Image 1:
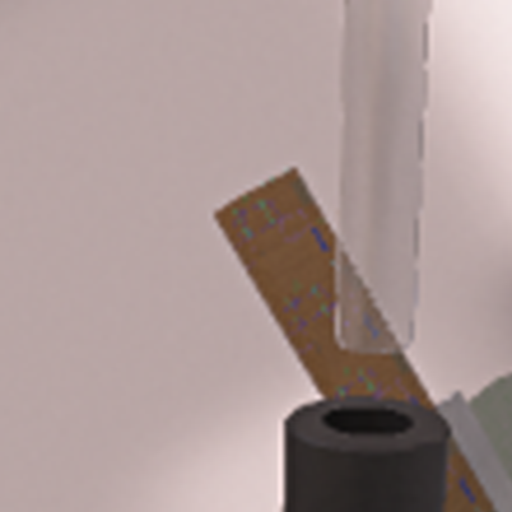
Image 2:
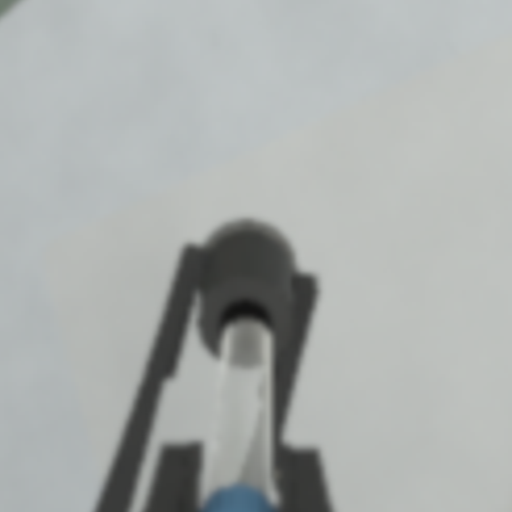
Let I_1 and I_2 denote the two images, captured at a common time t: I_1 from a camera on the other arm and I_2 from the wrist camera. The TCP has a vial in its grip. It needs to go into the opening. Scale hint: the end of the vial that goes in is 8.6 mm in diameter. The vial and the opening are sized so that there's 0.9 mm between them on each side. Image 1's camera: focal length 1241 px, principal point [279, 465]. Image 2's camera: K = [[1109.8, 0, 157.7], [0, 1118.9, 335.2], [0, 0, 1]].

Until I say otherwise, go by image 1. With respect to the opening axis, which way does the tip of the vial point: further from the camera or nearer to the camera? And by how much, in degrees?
0°

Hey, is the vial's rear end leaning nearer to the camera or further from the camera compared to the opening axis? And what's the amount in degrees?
0°
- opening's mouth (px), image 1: [367, 420]
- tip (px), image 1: [374, 344]
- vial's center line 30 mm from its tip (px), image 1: [384, 56]
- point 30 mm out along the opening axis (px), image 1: [380, 145]
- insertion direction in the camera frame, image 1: [-0.02, 0.93, 0.36]
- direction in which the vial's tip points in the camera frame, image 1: [-0.01, 0.93, 0.36]
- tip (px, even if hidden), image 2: [247, 340]
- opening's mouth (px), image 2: [245, 324]
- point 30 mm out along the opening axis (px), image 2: [243, 391]
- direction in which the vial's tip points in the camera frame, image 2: [0.09, -0.37, 0.92]
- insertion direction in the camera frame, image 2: [0.08, -0.37, 0.92]
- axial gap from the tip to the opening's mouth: 9 mm
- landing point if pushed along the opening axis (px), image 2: [247, 323]
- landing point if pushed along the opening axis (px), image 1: [370, 420]
